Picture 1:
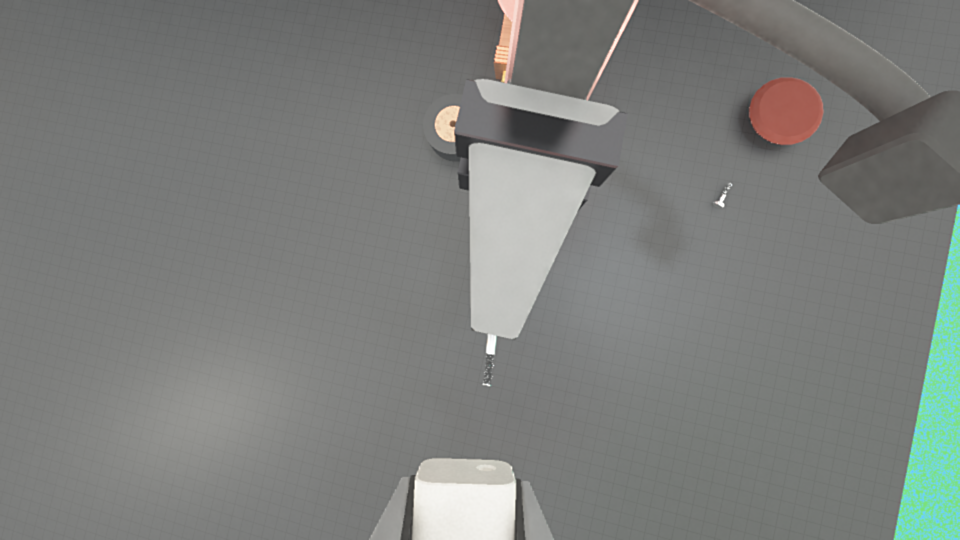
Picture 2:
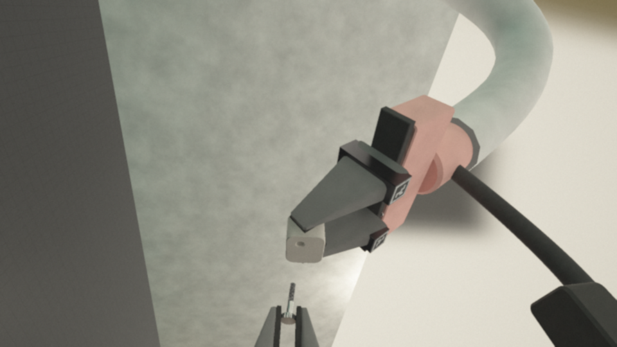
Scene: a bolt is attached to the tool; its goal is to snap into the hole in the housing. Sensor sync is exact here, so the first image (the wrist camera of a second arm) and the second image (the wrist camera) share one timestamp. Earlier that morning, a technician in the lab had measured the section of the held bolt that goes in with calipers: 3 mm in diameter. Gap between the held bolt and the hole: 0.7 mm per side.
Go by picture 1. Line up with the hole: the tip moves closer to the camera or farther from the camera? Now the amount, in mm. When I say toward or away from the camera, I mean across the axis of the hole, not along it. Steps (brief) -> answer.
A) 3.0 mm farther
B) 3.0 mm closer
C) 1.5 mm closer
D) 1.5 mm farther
Picture 1: tip at (486, 385), hole at (486, 467)
Picture 2: tip at (293, 284), hole at (300, 244)
Let g be the gap along the axis, d the offset away from picture 1's camera, and s the offset to the right in picture 1
s ≈ -0.7 mm
In picture 1 it looks 23.3 mm out along the axis: 0.96 g + 0.29 d = 23.3
In picture 2 it looks -3.1 mm across the axis (right is positive): -1.0 d + 0.08 s = -3.1
Solving: g = 23.4 mm, d = 3.0 mm
So: B
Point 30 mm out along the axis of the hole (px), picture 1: (489, 364)
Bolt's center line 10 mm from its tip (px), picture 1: (490, 352)
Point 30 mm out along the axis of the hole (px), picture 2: (299, 296)
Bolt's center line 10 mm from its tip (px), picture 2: (290, 302)
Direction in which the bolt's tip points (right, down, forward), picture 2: [0.08, -0.59, 0.81]
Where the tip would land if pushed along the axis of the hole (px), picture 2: (294, 244)
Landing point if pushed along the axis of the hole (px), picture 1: (484, 464)

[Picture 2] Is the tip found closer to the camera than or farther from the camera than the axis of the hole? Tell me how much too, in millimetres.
0.5 mm farther

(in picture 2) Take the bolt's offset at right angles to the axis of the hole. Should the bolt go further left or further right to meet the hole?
right

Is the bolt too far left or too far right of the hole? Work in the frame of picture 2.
left

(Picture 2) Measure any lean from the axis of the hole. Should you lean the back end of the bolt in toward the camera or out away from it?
away
